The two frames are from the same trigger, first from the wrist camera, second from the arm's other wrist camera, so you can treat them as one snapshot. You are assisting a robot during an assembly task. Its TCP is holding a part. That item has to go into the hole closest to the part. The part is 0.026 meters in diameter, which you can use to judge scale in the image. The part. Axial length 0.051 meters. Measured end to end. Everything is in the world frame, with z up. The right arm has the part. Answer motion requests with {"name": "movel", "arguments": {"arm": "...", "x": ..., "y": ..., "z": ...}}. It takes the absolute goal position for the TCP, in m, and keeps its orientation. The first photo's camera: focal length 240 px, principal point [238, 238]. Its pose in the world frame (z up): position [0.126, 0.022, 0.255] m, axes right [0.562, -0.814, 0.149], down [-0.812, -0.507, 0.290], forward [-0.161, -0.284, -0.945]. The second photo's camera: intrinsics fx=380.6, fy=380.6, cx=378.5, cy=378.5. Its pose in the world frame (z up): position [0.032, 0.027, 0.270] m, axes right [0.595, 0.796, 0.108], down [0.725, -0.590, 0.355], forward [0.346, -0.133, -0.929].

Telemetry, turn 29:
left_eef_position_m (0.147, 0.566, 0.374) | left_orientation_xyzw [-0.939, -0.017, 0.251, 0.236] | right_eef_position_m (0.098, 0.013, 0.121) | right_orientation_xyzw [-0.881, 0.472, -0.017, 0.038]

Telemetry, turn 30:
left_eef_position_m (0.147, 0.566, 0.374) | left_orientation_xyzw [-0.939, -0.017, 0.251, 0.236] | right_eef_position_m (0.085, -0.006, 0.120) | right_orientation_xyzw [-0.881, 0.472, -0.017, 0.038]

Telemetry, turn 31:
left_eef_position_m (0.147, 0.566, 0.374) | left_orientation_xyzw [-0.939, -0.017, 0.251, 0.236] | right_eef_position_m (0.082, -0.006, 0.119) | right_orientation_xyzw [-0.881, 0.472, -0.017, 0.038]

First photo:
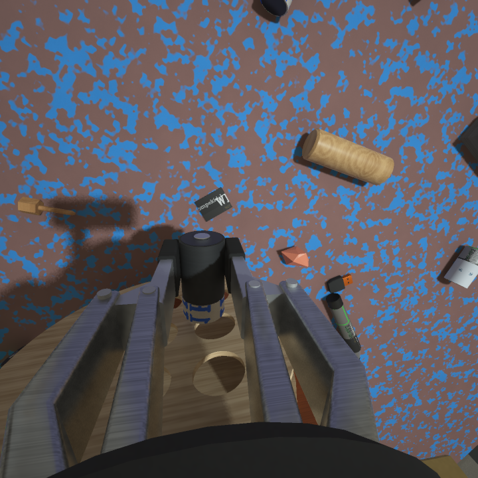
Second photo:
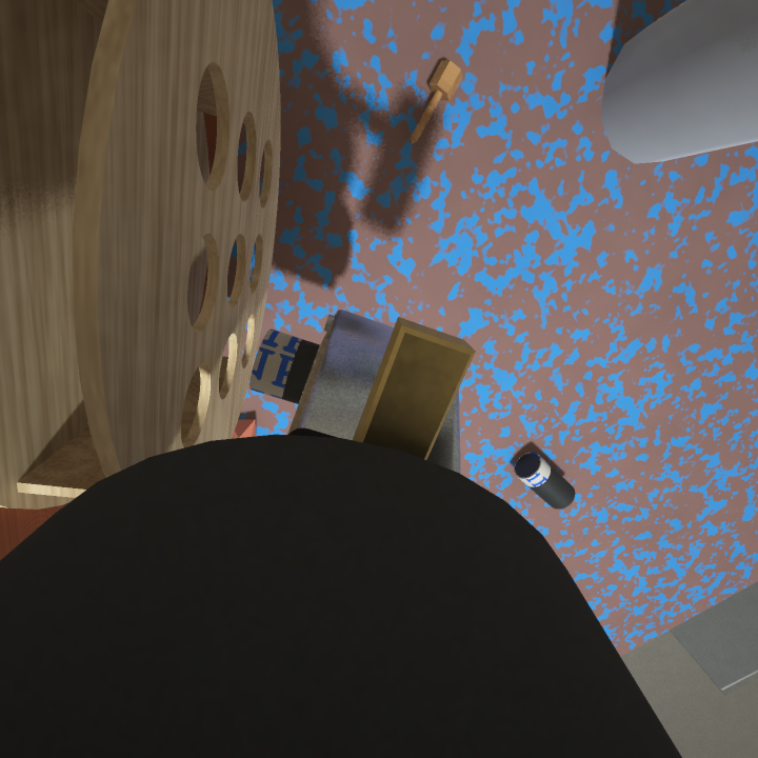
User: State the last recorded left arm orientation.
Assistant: [-0.939, -0.017, 0.251, 0.236]
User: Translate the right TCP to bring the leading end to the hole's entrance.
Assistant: {"name": "movel", "arguments": {"arm": "right", "x": 0.076, "y": -0.018, "z": 0.119}}
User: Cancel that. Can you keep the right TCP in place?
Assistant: {"name": "movel", "arguments": {"arm": "right", "x": 0.082, "y": -0.006, "z": 0.119}}
